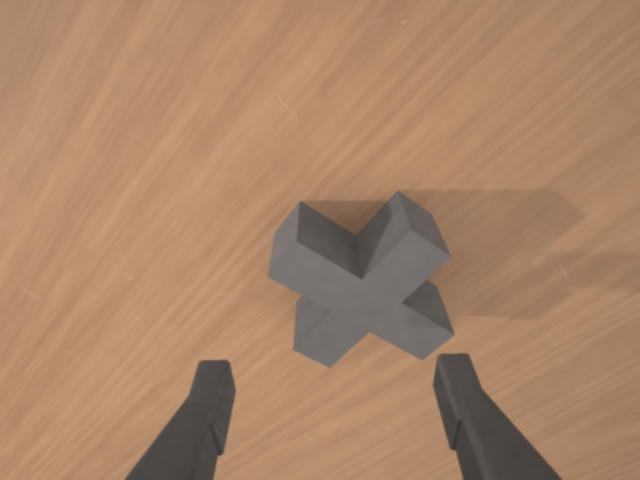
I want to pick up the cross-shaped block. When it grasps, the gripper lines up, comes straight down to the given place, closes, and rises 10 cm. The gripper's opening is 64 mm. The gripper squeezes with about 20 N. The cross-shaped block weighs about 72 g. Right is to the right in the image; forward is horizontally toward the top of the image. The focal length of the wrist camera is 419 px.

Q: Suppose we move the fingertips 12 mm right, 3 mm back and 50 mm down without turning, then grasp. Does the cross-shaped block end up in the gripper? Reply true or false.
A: true

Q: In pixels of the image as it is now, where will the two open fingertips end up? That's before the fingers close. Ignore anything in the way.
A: (283, 283) and (435, 278)

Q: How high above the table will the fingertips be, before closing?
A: 16 mm

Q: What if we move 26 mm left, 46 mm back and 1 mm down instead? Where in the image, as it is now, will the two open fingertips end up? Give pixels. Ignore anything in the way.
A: (180, 452) and (347, 448)

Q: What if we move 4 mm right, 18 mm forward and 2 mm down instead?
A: (241, 331) and (455, 325)

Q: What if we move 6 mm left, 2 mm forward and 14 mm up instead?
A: (202, 410) and (424, 404)
